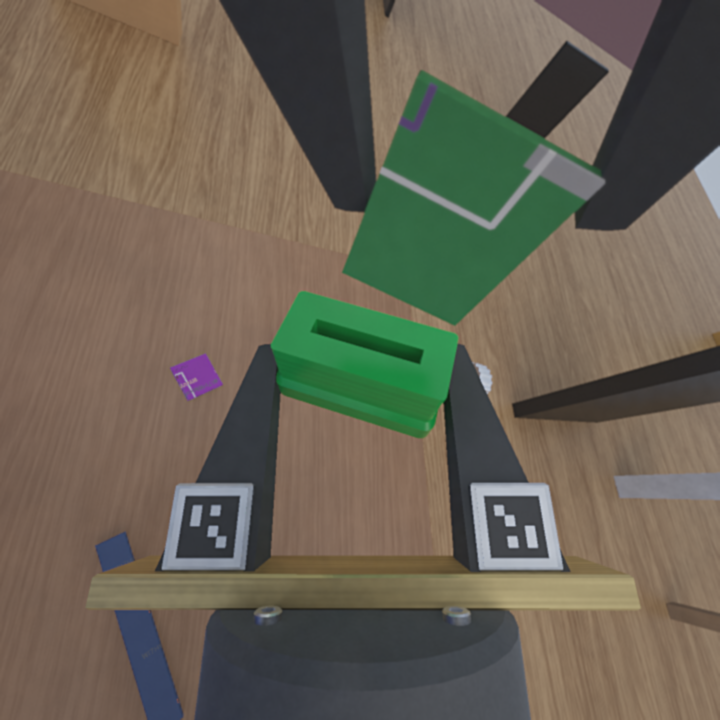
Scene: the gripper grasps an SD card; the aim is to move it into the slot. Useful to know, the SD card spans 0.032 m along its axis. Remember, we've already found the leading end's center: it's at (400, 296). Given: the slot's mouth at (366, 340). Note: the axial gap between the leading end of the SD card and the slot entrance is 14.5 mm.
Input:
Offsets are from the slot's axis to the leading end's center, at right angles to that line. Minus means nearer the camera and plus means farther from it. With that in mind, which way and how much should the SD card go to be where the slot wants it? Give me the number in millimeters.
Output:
-2 mm
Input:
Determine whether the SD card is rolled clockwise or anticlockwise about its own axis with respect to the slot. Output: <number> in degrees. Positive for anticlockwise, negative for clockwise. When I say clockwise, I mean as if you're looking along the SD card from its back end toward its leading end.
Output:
0
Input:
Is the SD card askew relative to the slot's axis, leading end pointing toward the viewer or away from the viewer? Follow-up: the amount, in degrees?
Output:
away, 1°
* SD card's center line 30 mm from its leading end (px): (503, 143)
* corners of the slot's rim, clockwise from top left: (316, 318), (424, 349), (420, 364), (309, 332)
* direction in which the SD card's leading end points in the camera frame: [-0.29, 0.43, 0.86]
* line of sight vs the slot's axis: 33°
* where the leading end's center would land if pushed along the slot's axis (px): (390, 338)
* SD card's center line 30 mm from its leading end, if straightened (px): (441, 123)
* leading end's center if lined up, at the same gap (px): (371, 299)
